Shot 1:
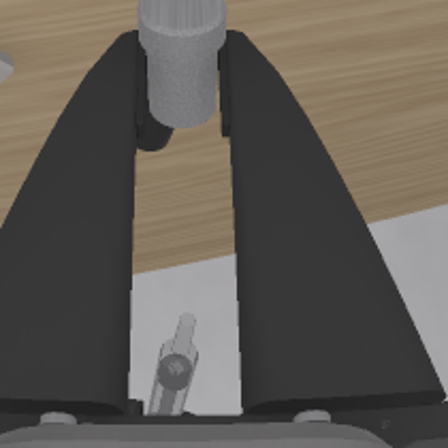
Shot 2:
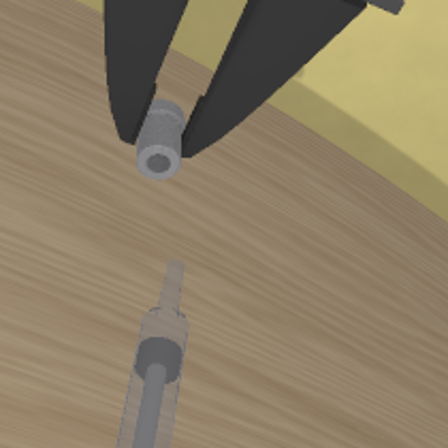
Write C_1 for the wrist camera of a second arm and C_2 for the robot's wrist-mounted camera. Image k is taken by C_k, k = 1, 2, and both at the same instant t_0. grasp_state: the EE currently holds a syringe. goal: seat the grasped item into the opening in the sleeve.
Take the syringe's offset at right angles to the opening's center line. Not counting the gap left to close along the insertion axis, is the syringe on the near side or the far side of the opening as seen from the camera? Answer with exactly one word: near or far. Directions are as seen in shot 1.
near

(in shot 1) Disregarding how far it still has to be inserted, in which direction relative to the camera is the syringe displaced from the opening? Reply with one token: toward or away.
toward

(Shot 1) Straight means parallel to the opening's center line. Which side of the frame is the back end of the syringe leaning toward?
Left

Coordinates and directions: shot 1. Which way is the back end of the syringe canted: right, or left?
It's canted left.

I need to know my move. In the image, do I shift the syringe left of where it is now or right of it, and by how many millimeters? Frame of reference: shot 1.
Left of it, 1.0 mm

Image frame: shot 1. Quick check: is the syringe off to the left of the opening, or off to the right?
It's off to the right.
